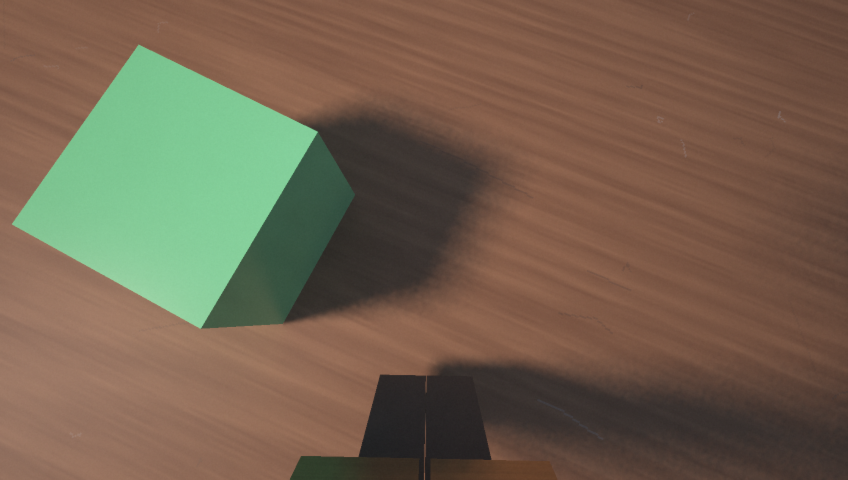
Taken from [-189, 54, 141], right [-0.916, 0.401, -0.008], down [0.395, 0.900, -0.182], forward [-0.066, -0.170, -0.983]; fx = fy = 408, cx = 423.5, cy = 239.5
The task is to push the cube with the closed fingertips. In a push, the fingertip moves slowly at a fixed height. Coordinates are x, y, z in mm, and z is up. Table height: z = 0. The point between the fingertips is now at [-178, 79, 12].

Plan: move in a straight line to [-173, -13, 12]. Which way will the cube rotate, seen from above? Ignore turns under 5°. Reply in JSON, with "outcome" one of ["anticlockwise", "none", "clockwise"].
{"outcome": "anticlockwise"}

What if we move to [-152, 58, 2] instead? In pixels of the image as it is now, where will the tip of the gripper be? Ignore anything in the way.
[326, 371]

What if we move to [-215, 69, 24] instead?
[531, 327]

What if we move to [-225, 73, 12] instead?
[556, 324]
